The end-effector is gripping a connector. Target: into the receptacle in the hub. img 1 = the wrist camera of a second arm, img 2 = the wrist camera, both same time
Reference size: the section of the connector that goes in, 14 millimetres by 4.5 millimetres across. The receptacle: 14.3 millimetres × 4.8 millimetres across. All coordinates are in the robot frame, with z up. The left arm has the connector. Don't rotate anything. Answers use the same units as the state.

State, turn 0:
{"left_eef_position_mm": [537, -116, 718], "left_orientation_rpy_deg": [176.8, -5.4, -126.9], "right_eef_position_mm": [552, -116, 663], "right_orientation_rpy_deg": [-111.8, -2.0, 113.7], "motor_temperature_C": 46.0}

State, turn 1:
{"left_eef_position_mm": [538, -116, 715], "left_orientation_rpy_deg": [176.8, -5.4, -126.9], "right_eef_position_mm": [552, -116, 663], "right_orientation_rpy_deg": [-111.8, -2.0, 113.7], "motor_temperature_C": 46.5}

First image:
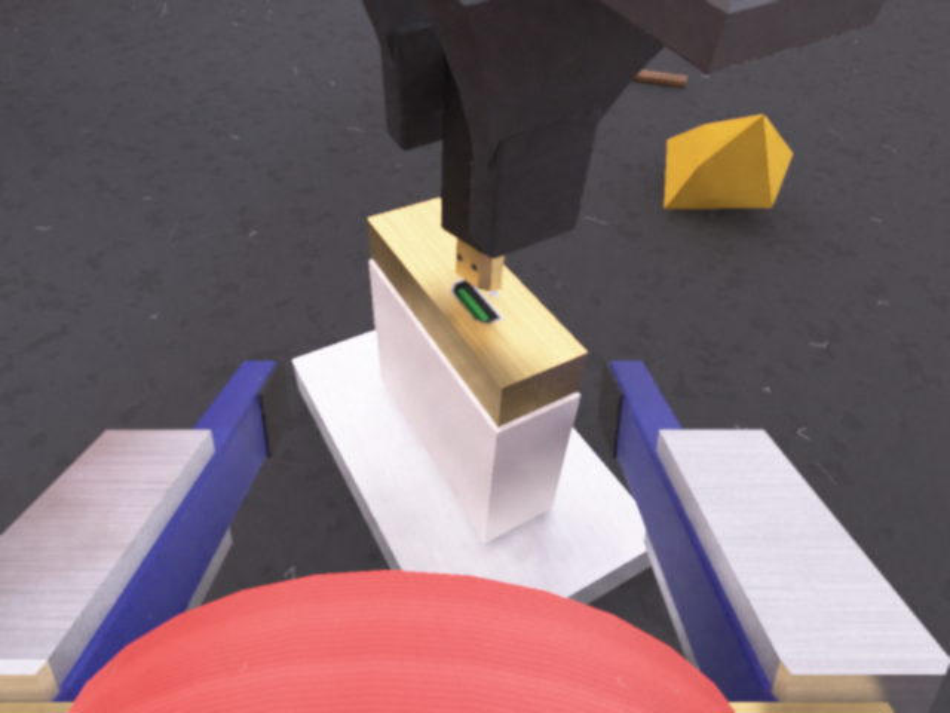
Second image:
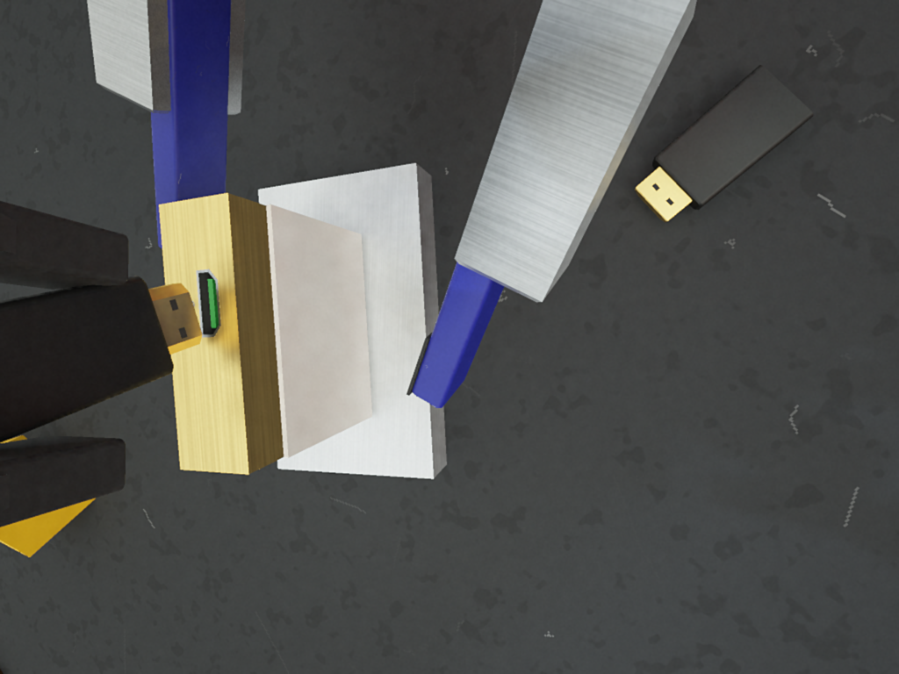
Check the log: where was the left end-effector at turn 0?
[537, -116, 718]
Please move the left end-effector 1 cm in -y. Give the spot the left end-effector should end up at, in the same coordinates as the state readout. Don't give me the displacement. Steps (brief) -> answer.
Now at [538, -116, 715]
Move by [0, -10, 0]
x: 538 + 0 = 538
y: -116 - 10 = -126
z: 715 + 0 = 715
Answer: [538, -126, 715]
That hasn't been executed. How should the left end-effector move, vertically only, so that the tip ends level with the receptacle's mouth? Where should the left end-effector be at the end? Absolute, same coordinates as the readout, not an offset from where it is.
[538, -116, 711]
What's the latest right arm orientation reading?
[-111.8, -2.0, 113.7]
